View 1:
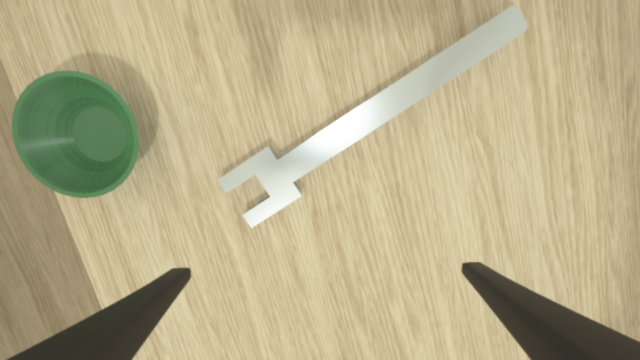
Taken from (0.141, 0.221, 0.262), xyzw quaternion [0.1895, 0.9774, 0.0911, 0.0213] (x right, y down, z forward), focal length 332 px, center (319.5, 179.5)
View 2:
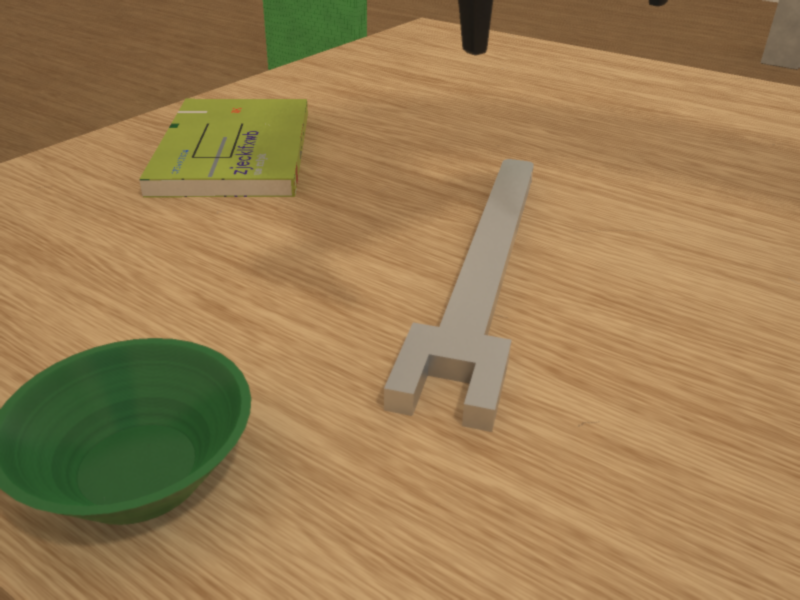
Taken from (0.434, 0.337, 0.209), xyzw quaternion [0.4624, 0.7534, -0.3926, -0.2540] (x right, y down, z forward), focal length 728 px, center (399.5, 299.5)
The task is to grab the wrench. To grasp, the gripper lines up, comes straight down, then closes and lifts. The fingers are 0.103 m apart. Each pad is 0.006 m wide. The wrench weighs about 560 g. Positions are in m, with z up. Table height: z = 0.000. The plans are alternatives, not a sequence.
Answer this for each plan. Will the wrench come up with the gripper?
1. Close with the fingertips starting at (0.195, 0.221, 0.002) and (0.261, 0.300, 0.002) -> No.
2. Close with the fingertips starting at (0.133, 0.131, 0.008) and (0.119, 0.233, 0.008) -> No.
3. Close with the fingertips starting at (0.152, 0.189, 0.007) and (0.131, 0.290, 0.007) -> Yes.
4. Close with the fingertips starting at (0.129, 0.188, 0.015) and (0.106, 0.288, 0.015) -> No.
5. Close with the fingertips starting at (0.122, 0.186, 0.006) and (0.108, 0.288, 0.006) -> Yes.
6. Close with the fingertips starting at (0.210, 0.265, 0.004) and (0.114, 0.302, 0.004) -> No.
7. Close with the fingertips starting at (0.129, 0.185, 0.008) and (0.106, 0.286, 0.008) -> Yes.
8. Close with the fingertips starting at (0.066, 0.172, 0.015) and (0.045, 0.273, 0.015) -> No.
